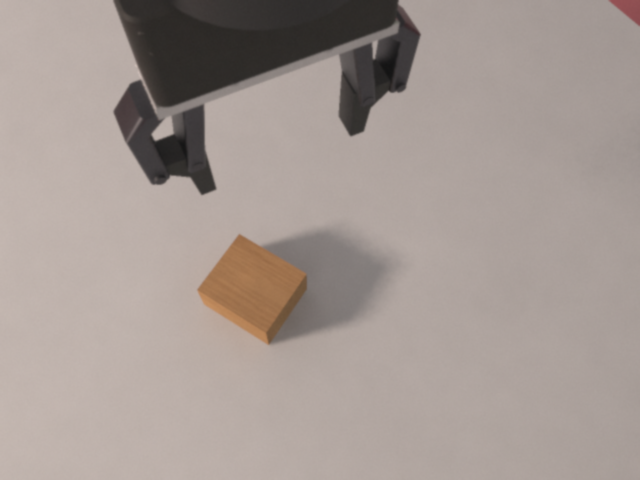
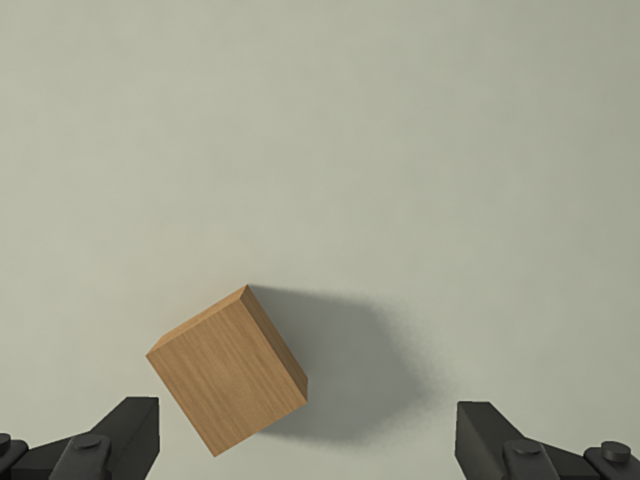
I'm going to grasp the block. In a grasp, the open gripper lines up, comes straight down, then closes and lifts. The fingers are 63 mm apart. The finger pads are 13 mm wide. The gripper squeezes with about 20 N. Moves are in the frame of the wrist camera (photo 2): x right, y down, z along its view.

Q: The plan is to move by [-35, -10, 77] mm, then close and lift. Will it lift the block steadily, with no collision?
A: No.

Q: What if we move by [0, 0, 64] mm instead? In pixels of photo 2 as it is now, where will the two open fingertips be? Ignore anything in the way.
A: [213, 363] and [410, 366]

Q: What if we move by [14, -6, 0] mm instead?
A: [227, 394] and [523, 398]

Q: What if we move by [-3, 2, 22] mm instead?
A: [171, 404] and [423, 408]

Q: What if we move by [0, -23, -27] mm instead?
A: [116, 334] and [491, 340]

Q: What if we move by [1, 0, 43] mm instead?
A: [203, 379] and [425, 382]

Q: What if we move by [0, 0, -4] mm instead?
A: [153, 431] and [460, 435]

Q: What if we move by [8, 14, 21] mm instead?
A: [213, 458] and [468, 461]

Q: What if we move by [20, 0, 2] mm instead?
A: [256, 422] and [547, 426]
